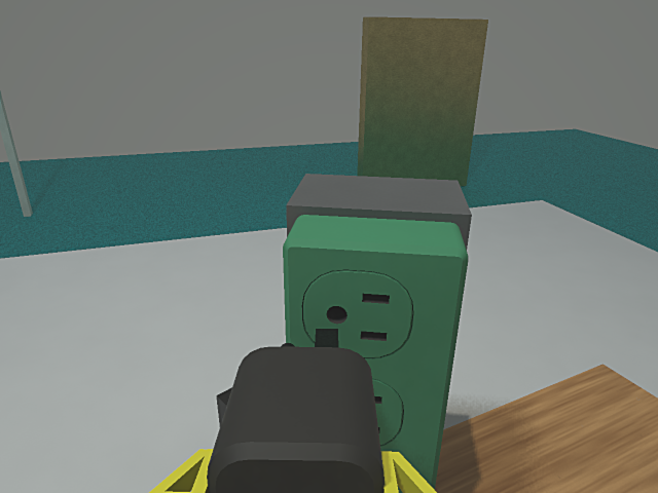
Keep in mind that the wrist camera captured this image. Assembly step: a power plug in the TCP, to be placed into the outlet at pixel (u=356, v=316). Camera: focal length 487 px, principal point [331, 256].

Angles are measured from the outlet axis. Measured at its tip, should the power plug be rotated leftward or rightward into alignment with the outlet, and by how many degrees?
Rightward, 6°

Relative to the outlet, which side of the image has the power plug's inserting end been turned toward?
Left

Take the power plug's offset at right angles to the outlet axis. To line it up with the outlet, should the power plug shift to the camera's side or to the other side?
the camera's side

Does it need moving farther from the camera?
No.

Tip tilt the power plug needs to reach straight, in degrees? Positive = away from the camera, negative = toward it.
-4°

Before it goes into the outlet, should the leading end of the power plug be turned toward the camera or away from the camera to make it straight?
toward

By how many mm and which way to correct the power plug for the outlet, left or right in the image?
12 mm right
